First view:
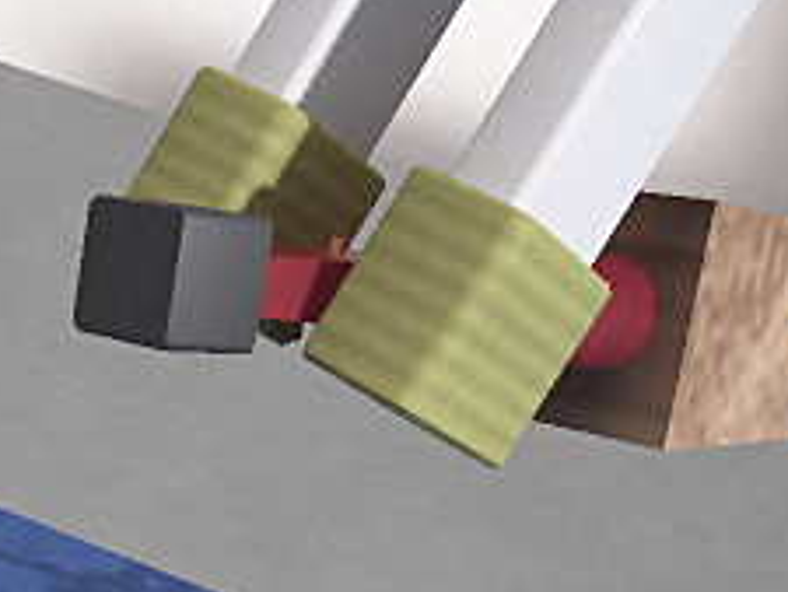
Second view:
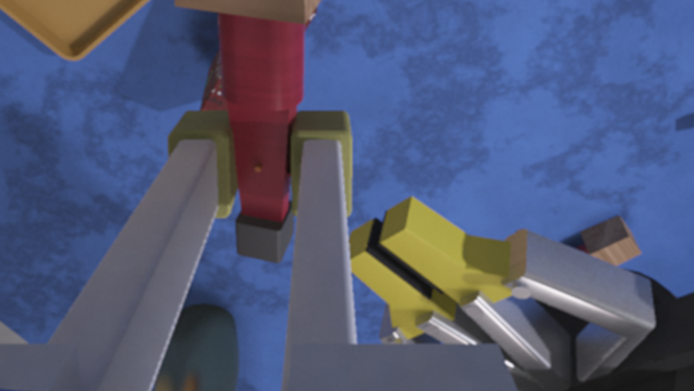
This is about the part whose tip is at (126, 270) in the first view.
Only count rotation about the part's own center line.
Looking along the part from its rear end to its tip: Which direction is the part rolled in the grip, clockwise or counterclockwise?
Clockwise

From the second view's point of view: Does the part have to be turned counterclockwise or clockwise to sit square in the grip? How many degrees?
14.7° counterclockwise
